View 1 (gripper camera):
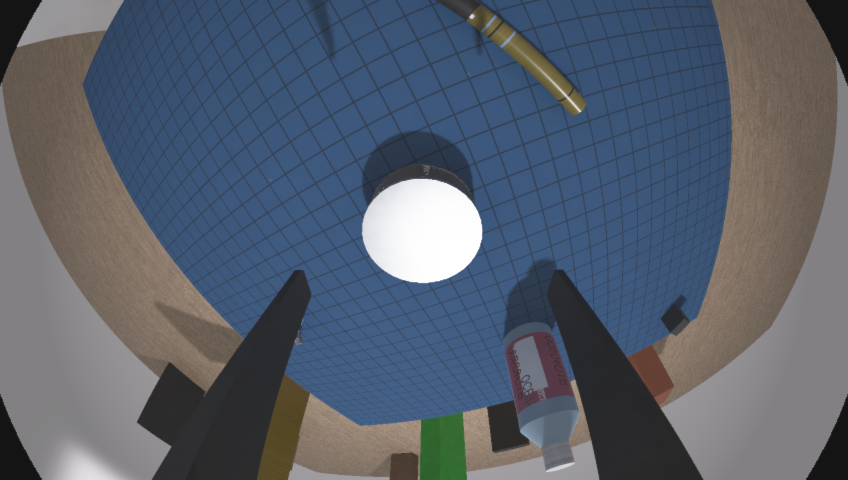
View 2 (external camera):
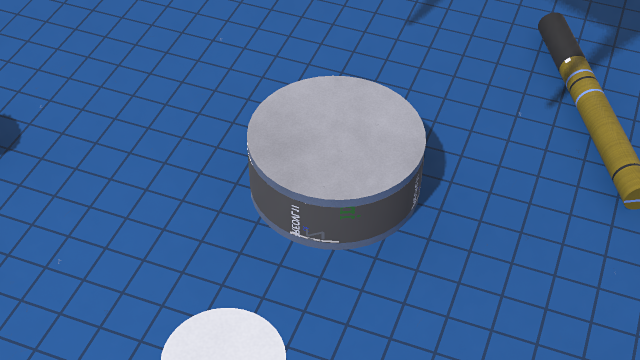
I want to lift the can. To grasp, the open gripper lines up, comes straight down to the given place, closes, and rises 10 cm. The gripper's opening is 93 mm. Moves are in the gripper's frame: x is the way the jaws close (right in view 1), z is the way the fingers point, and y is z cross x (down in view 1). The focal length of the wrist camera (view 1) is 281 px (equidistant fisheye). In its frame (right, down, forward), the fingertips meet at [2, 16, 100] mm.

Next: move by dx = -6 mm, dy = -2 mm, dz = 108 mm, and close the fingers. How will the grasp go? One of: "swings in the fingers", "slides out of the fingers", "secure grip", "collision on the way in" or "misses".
slides out of the fingers

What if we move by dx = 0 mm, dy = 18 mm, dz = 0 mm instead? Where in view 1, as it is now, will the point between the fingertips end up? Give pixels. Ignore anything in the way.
[429, 317]

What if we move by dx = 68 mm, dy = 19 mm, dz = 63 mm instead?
[539, 238]
